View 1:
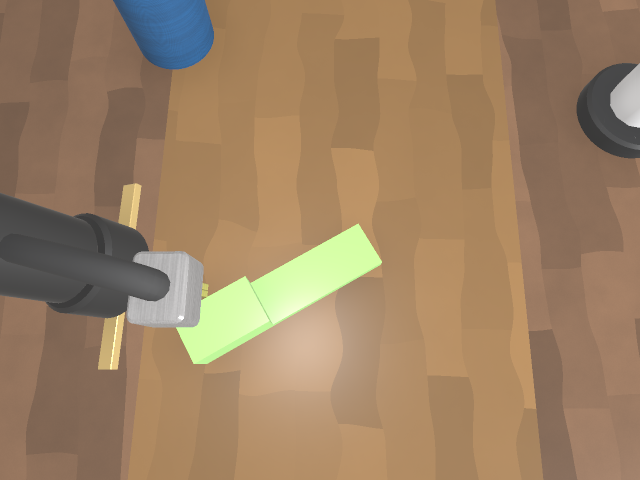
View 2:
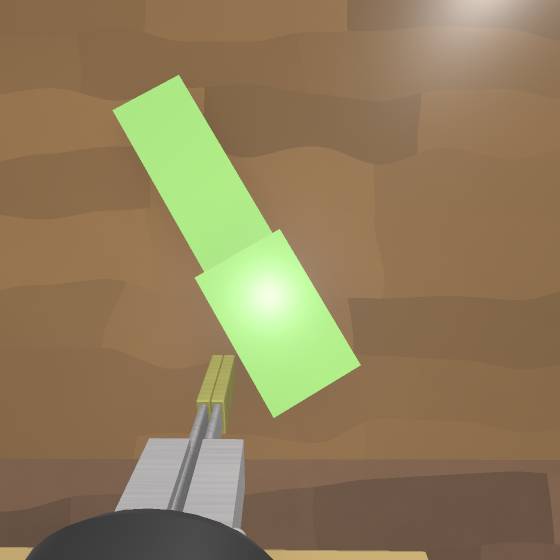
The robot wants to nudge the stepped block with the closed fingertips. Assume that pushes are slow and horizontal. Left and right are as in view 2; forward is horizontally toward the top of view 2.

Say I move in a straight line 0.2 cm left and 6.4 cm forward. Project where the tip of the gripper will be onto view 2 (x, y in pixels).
[222, 240]

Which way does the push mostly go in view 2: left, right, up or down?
up

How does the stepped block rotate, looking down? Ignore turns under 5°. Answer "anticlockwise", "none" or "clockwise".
clockwise

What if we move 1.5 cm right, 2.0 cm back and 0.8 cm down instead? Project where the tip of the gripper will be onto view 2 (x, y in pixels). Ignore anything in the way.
[256, 407]
